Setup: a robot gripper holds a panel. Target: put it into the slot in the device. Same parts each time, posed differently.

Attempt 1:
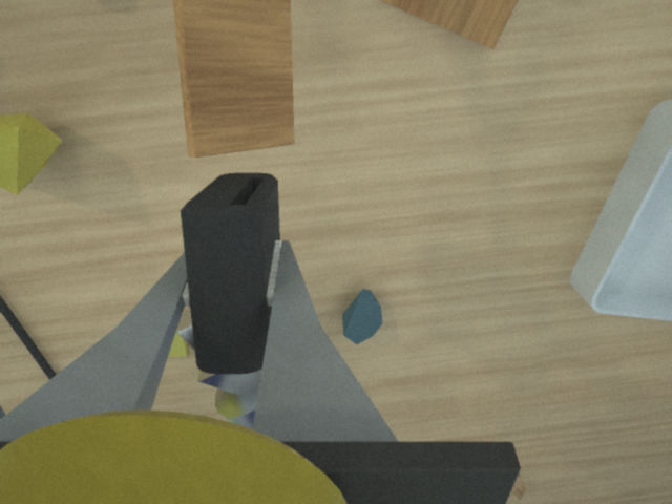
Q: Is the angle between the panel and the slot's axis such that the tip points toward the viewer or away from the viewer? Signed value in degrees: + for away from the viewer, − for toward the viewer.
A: 0

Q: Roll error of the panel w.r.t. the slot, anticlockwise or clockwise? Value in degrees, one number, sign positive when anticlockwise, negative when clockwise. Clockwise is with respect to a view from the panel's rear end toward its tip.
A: -41
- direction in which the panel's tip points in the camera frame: [0.00, 0.94, 0.33]

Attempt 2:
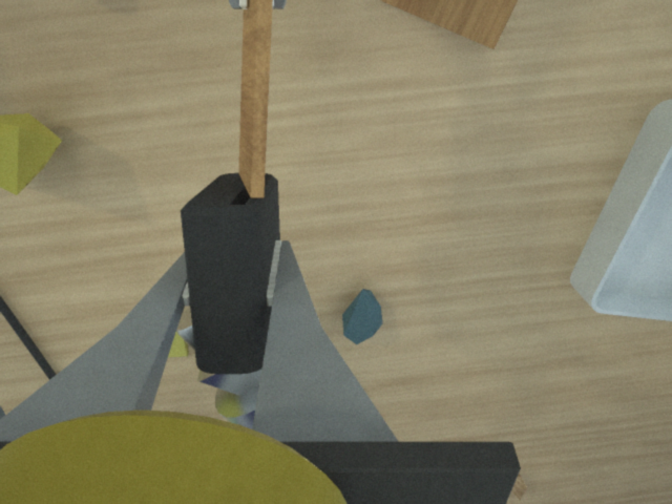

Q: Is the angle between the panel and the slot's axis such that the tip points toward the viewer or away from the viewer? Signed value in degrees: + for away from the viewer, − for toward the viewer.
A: 0

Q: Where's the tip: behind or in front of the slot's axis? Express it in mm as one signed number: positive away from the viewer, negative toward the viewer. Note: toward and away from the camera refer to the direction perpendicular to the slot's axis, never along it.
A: 2.9

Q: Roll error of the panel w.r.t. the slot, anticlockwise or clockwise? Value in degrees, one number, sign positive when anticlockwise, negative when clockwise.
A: 15
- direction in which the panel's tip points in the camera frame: [-0.09, 0.95, 0.31]

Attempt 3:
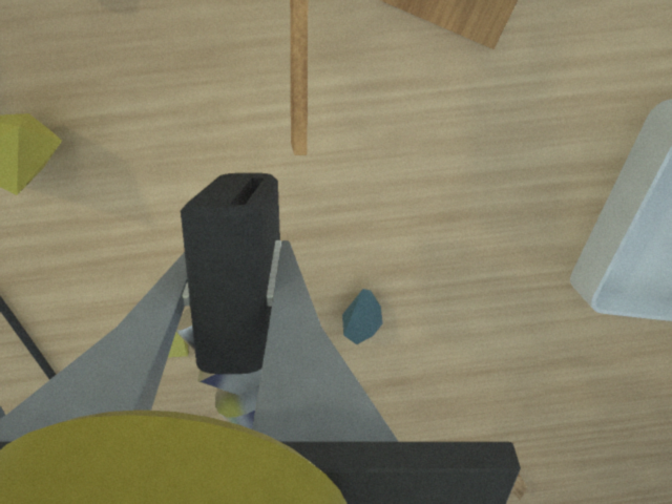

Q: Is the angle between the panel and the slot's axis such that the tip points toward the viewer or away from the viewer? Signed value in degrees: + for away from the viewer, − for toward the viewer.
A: -2

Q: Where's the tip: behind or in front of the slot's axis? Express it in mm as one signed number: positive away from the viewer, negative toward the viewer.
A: 5.5

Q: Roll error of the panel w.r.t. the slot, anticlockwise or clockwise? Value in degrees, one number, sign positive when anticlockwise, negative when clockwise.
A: 6
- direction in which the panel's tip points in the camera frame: [-0.02, 0.96, 0.29]

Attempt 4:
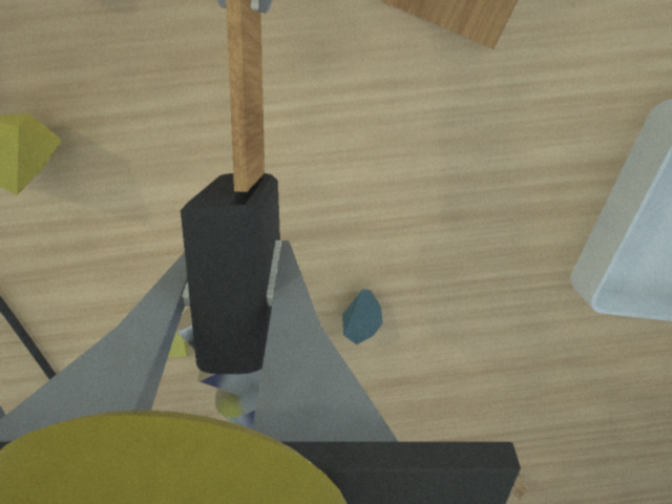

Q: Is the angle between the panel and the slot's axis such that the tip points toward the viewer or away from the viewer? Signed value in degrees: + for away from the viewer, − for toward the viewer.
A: -2

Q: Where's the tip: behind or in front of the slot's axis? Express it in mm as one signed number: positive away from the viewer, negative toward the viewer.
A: 7.3

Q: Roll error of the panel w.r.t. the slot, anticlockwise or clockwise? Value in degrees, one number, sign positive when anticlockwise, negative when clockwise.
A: 0
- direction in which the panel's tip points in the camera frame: [-0.02, 0.95, 0.30]

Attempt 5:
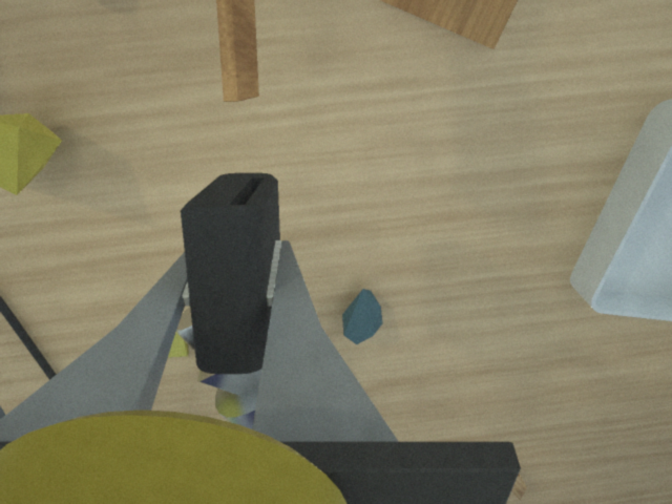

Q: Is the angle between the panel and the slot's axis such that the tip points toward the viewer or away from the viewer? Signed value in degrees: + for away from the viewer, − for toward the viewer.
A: 0

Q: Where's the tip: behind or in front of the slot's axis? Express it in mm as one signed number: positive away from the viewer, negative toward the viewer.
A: 0.0

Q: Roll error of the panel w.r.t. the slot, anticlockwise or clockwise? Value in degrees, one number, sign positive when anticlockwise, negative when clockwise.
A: 0
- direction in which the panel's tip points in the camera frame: [0.00, 0.94, 0.33]

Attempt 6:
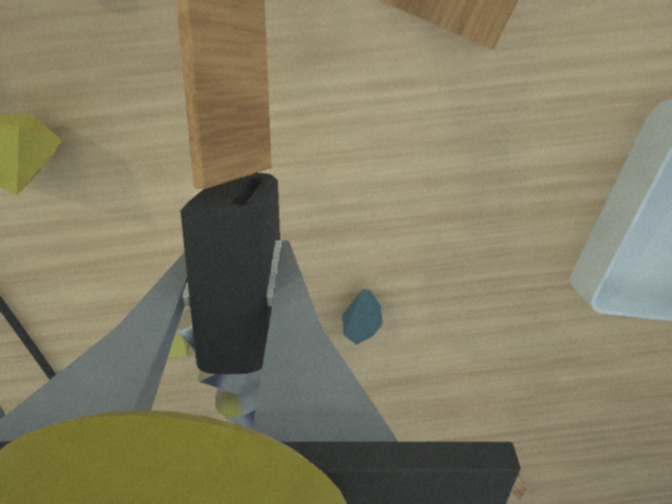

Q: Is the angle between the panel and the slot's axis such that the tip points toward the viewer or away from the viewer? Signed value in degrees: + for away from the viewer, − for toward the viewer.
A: 0

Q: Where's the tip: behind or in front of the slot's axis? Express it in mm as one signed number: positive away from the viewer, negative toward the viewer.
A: 2.3

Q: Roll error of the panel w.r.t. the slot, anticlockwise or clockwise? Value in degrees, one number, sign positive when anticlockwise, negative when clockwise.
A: -22
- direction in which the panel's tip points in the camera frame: [0.00, 0.94, 0.33]

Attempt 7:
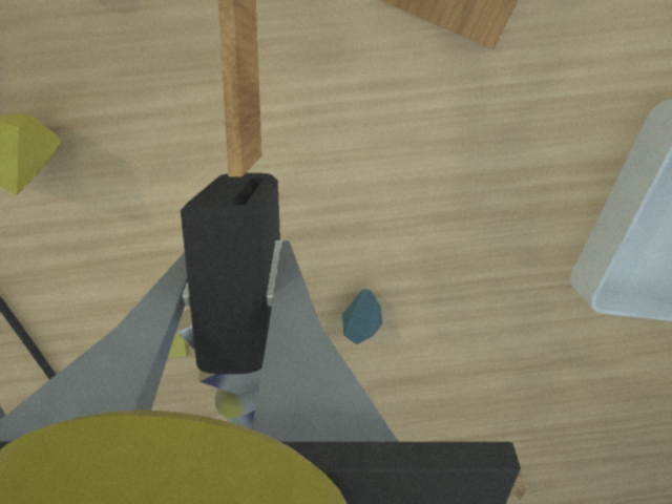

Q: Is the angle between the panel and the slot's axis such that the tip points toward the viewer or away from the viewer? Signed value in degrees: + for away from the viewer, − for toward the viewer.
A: 0

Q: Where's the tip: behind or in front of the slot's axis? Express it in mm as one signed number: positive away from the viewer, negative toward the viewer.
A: 0.0

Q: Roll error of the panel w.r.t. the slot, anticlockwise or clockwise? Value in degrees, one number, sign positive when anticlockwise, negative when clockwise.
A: 0
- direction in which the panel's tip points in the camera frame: [-0.01, 0.95, 0.32]

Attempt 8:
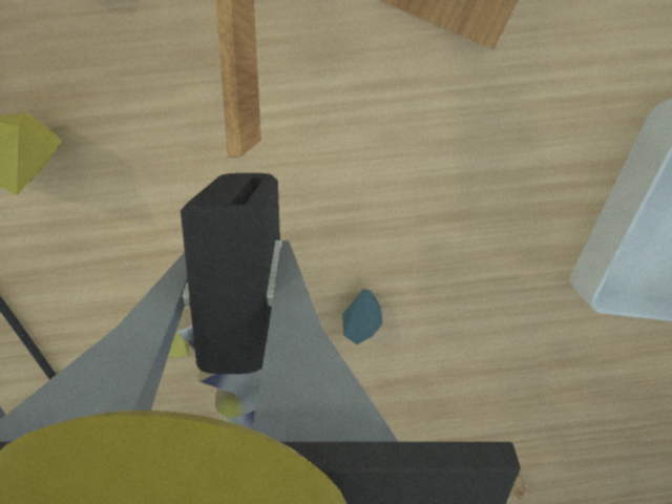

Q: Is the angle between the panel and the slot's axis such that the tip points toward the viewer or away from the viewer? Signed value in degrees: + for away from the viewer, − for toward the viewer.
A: 0

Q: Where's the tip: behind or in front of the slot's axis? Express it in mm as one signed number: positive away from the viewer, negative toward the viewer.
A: 0.3

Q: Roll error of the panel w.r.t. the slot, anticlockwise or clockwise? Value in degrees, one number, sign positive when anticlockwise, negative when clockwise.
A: 0
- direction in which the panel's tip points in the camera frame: [0.00, 0.94, 0.33]
